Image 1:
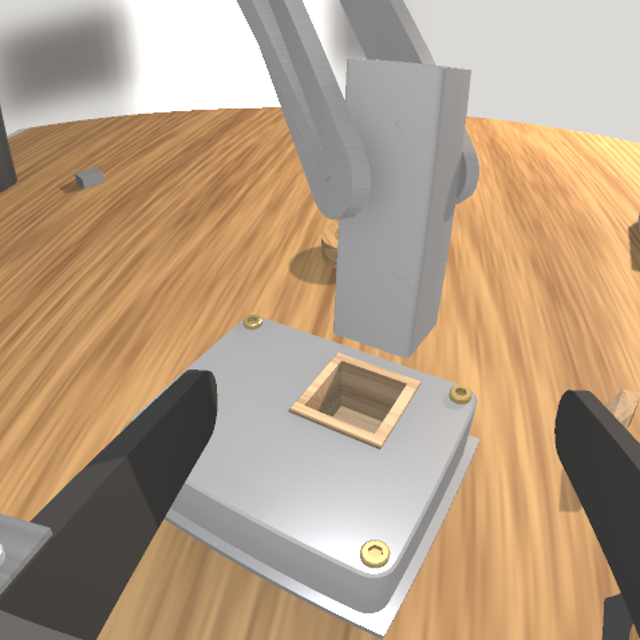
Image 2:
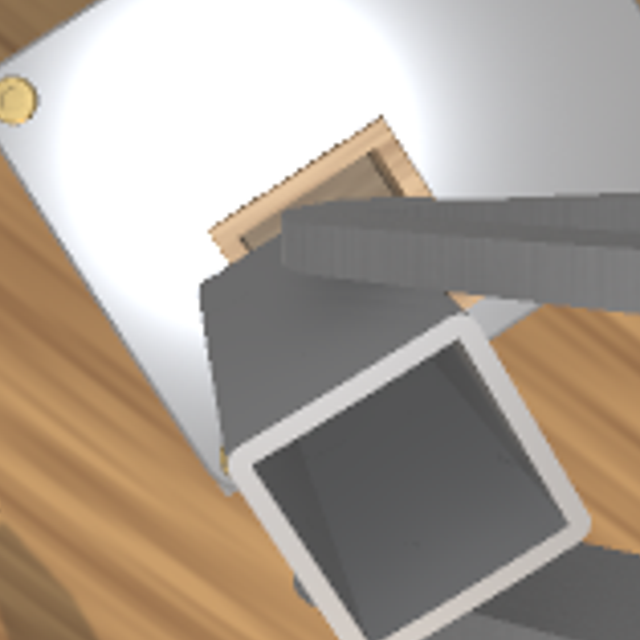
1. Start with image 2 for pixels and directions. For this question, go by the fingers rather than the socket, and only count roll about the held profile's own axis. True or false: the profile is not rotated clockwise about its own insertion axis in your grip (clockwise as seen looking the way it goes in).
True
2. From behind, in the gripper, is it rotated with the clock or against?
against
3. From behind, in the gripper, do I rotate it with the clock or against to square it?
with
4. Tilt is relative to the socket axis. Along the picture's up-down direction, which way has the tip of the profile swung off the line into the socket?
Upward
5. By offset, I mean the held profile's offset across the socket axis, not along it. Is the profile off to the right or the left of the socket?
It's off to the left.
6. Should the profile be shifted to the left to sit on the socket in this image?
No
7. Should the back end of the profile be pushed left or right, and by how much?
Left, 4°
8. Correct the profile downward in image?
No
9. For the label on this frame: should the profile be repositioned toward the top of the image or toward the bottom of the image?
Top
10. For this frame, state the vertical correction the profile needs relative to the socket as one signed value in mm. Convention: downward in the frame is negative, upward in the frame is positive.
+3.9 mm
